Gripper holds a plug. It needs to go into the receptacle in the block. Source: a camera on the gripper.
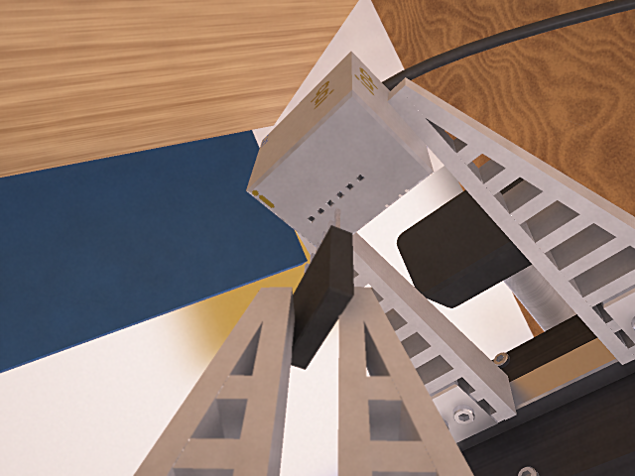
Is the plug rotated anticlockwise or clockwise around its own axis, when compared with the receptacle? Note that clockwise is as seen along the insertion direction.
Anticlockwise
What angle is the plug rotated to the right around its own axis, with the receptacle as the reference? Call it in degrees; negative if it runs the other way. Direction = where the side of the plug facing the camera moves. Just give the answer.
-21
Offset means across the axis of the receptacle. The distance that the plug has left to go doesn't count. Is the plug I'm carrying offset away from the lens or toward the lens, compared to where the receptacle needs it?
It's offset away from the lens.
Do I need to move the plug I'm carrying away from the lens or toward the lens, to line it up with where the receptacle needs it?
I need to move it toward the lens.
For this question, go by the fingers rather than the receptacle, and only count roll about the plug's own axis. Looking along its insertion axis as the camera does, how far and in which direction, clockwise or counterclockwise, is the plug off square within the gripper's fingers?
It's 26° clockwise off square in the fingers.
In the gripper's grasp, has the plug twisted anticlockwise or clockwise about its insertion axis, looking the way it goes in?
Clockwise
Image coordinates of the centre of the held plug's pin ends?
(321, 238)
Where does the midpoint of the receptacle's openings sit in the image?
(335, 199)
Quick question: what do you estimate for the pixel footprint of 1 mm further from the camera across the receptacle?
4.6
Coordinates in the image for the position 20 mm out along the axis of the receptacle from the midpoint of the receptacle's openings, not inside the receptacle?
(332, 267)
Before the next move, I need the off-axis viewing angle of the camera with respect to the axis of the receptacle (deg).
31°
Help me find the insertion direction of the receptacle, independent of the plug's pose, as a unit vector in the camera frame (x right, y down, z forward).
[0.05, -0.58, 0.81]
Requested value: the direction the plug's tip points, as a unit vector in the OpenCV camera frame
[0.04, -0.58, 0.81]
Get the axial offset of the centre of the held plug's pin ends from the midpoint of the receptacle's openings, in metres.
0.010 m
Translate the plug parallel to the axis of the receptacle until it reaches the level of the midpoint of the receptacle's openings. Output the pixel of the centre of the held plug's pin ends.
(324, 207)
